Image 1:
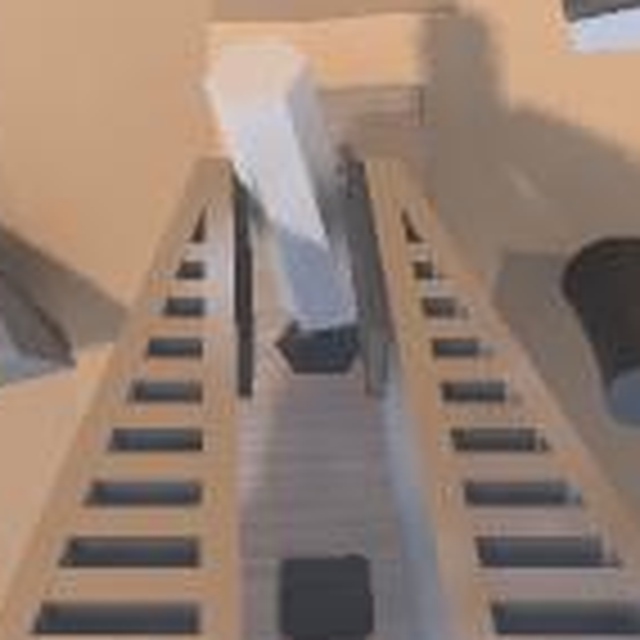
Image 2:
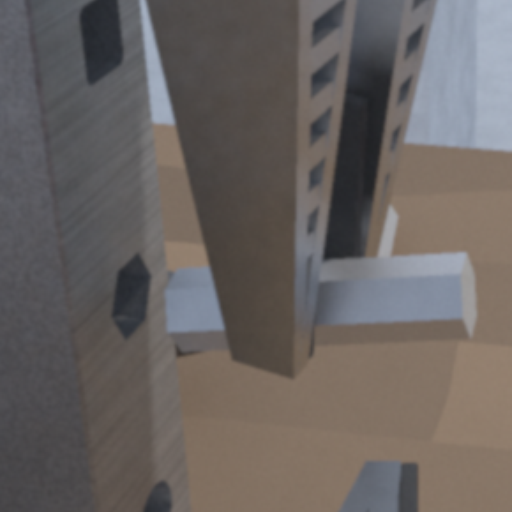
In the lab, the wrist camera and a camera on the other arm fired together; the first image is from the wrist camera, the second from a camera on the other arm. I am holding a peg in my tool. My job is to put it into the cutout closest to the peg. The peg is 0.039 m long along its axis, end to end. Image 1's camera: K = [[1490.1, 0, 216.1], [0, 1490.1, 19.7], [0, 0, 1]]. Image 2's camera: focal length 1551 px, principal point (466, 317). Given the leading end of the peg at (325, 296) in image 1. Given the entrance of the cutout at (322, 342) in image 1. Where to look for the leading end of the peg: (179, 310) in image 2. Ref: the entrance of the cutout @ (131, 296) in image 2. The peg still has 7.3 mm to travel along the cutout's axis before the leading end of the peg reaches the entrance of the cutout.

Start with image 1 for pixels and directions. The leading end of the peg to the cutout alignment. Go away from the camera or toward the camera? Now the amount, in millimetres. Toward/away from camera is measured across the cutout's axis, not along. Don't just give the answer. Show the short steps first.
Image 1: tip at (325, 296), cutout at (322, 342)
Image 2: tip at (179, 310), cutout at (131, 296)
Let g be the gap along the axis, d the offset away from image 1's camera, and s the offset to the right in image 1
s ≈ 0.9 mm
In image 1 it looks 5.4 mm out along the axis: 0.7 g + 0.72 d = 5.4
In image 2 it looks 0.9 mm across the axis (down is positive): 0.83 d + 0.56 s = 0.9
Solving: g = 7.2 mm, d = 0.5 mm
=> 0.5 mm toward

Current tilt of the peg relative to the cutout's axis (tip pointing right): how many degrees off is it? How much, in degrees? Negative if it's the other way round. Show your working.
Tip at (325, 296)
30 mm back along its center line: (273, 127)
If it were straight, that would be at (308, 99)
The difference has a component of 37.2 px left
At about 9.13 px/mm, that's 37.2 / 9.13 = 4.1 mm
Its tail end leans asin(4.1 / 30) = 8° that way, so its tip points right
=> 8

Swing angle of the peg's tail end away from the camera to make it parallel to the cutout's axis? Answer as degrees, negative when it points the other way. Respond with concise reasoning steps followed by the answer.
If it were straight, the peg would be seen about 46° from end-on
It's seen about 39° from end-on
Its tail end leans 46 - 39 = 7° toward the camera, so its tip points away from the camera
=> 7

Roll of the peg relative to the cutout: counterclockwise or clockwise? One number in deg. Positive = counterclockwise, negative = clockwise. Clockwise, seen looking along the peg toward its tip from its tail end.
3

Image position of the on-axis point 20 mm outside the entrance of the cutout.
(310, 220)

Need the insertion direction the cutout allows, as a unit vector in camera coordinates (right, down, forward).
[0.10, 0.83, 0.55]

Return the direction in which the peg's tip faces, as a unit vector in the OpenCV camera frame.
[0.24, 0.73, 0.64]

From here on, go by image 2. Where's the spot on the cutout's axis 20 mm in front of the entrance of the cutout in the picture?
(272, 316)

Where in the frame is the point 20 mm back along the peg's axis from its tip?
(326, 302)

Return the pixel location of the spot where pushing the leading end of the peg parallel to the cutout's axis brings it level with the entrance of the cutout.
(129, 302)

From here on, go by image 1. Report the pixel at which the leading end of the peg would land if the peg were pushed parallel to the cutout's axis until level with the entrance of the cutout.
(329, 338)
